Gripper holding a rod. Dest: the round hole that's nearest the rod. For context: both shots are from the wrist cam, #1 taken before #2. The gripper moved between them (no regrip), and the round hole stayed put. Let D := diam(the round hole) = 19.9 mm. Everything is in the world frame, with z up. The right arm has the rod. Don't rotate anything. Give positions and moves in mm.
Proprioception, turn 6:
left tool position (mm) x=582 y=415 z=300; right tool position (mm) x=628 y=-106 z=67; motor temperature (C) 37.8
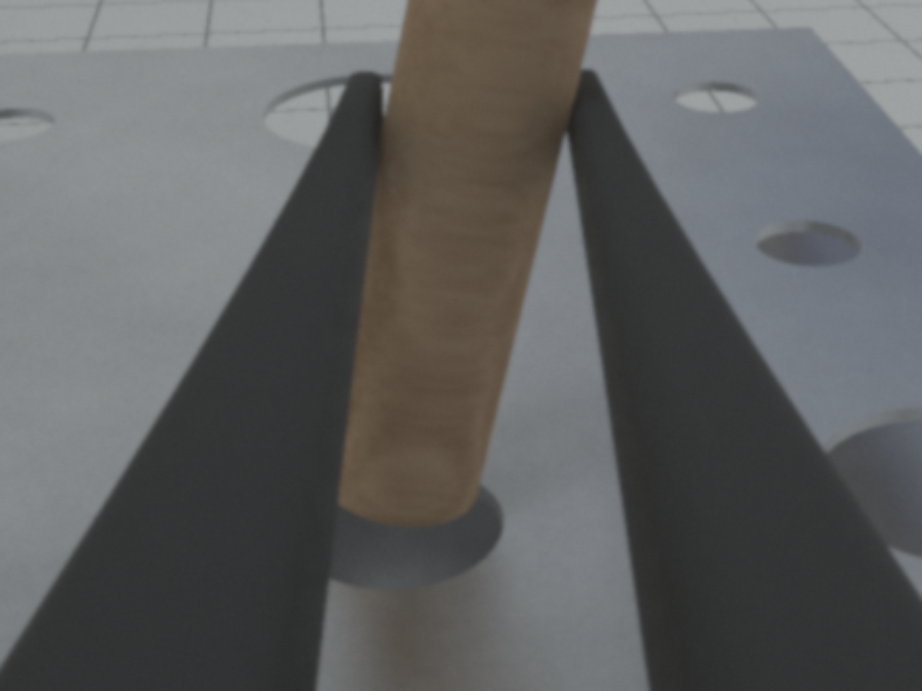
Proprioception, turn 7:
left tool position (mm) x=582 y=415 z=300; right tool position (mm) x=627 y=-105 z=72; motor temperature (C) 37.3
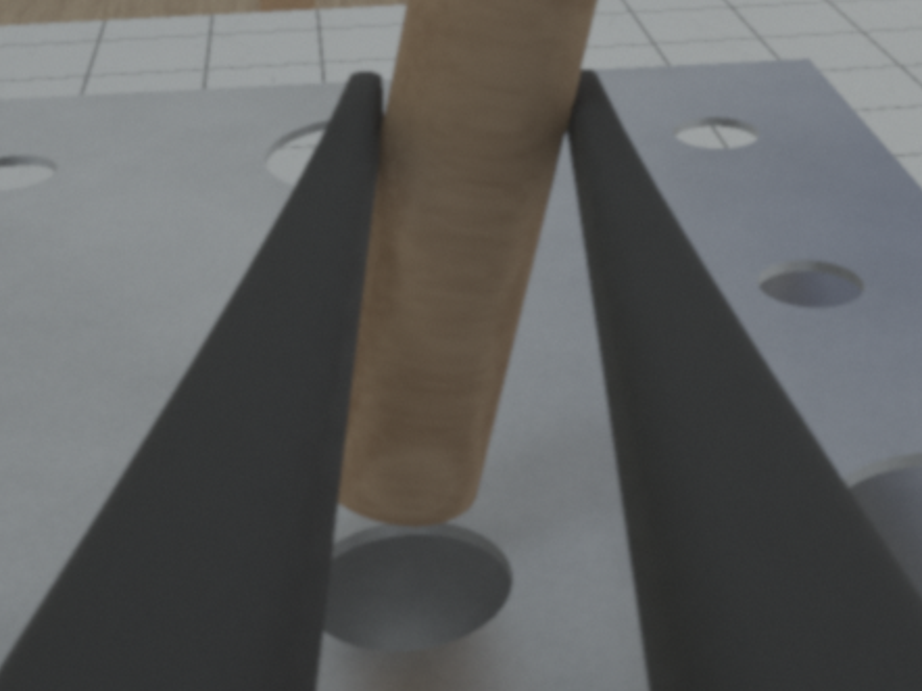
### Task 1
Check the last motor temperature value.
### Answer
37.3 C
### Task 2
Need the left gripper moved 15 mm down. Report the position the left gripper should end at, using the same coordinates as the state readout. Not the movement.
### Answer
x=582 y=415 z=285
